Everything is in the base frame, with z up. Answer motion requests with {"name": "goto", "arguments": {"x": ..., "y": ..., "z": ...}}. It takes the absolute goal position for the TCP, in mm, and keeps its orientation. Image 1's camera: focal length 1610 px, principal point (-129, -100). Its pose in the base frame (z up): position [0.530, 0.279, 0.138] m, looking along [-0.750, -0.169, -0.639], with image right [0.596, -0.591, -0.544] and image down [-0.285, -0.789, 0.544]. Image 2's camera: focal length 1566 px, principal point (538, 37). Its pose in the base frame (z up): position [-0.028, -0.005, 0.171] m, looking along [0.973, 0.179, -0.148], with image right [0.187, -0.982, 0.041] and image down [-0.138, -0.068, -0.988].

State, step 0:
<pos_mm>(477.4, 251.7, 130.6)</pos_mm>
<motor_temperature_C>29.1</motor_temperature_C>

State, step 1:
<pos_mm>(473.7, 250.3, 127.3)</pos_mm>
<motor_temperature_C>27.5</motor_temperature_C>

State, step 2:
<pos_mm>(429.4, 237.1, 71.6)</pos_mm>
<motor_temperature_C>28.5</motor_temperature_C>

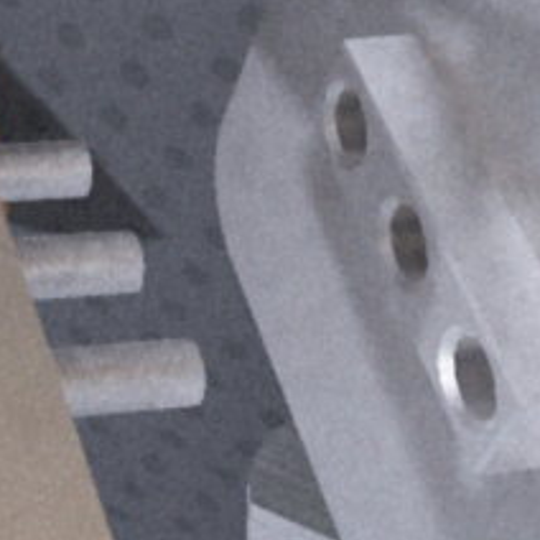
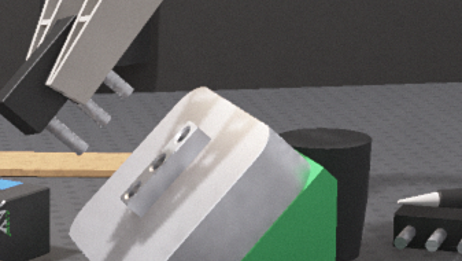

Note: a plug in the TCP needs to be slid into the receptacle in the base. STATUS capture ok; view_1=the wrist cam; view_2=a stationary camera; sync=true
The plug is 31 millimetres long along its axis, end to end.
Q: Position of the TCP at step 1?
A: (473.7, 250.3, 127.3)
